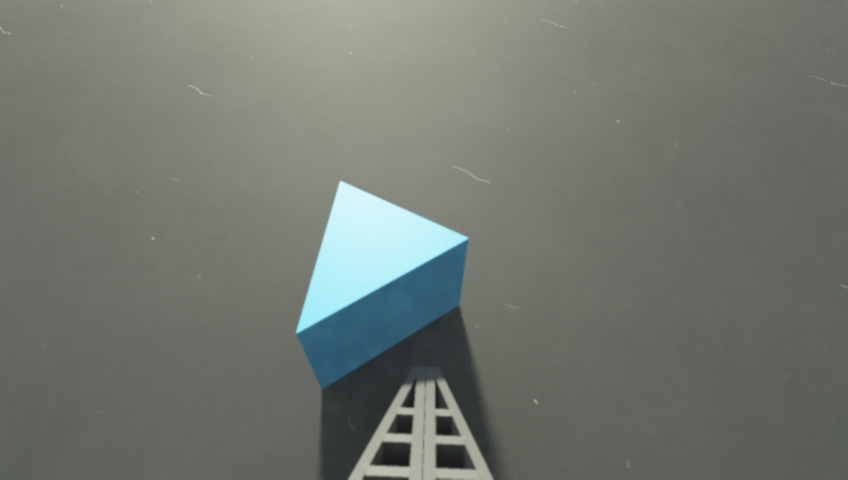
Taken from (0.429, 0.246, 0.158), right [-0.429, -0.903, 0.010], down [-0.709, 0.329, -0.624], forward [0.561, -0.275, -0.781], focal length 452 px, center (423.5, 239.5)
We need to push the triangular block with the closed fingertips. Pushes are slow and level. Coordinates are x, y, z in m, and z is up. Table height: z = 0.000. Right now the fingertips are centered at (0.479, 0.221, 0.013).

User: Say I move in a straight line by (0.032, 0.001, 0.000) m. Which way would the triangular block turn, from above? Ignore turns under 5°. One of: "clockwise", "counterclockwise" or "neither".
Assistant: neither
